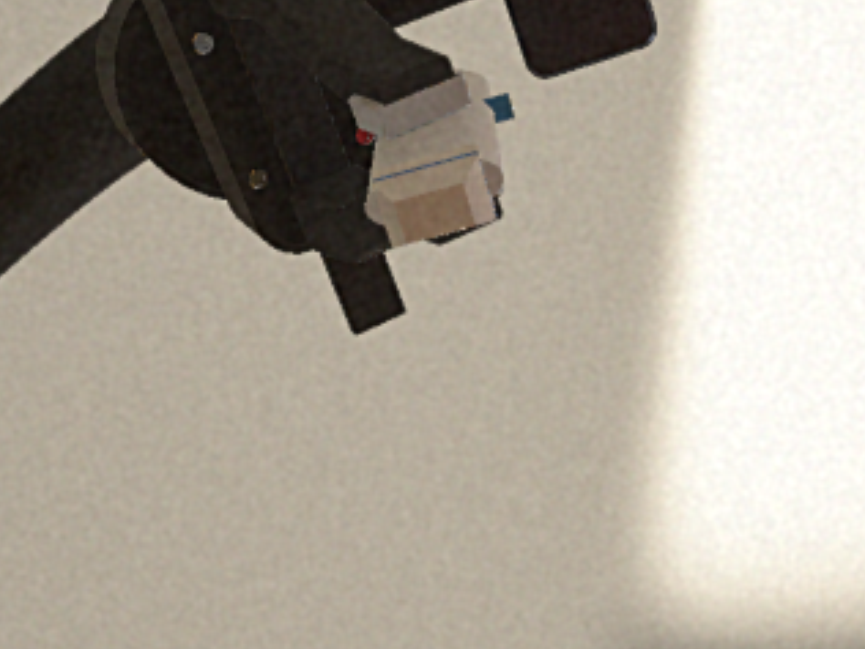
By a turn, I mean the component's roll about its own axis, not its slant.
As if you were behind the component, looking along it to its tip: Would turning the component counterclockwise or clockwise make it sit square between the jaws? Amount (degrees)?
3° clockwise
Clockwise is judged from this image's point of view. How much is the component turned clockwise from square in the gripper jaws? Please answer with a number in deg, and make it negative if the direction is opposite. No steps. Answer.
3
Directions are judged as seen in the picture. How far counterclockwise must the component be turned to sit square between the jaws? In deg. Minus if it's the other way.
3
